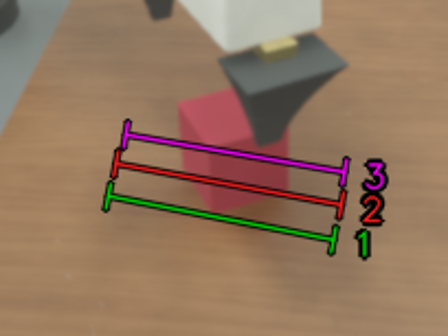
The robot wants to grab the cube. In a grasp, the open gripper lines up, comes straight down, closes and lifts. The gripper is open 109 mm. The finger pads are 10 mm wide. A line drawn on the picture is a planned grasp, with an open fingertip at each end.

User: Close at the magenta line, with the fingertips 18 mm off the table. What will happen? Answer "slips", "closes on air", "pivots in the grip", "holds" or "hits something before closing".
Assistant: holds
